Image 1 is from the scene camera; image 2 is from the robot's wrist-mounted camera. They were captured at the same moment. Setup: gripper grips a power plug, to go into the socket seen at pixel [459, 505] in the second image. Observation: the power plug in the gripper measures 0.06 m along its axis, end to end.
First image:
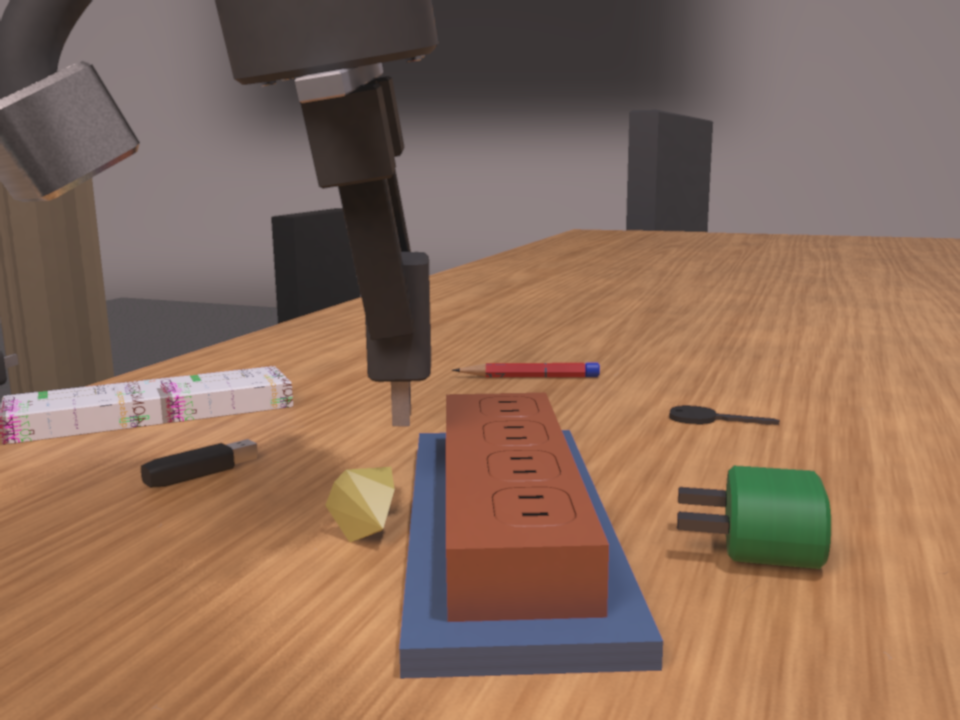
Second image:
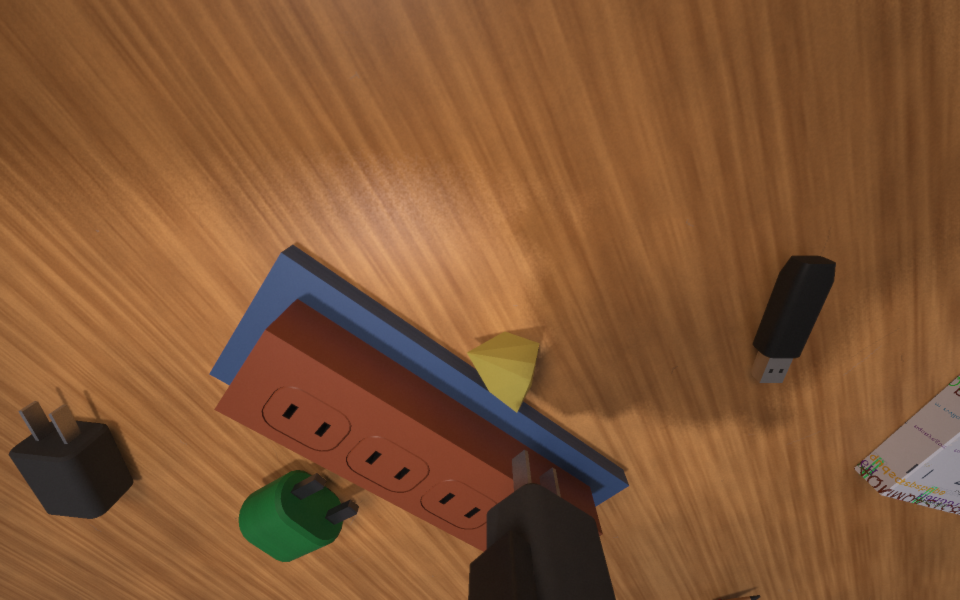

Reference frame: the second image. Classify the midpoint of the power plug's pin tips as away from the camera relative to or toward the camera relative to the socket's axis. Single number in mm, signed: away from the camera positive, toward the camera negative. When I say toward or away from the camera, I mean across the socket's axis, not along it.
-31.1
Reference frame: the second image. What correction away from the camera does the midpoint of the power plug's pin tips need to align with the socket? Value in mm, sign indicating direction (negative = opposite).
+31.1
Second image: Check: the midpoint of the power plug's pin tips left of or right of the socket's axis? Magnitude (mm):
right, 27.1 mm
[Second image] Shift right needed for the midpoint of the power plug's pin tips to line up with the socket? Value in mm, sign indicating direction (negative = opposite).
-27.1
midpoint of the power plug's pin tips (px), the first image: (402, 420)
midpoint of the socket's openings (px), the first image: (515, 432)
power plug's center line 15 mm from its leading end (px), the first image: (400, 381)
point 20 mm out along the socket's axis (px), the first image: (515, 379)
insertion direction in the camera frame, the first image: [0.01, 0.97, 0.23]
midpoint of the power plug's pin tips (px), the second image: (533, 463)
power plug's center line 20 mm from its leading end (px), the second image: (541, 521)
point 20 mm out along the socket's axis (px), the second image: (455, 560)
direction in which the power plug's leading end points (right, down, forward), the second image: [0.05, -0.45, 0.89]
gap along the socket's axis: 5.4 mm
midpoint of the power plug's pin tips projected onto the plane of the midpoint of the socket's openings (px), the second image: (532, 450)
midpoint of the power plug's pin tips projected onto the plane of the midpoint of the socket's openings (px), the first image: (402, 434)
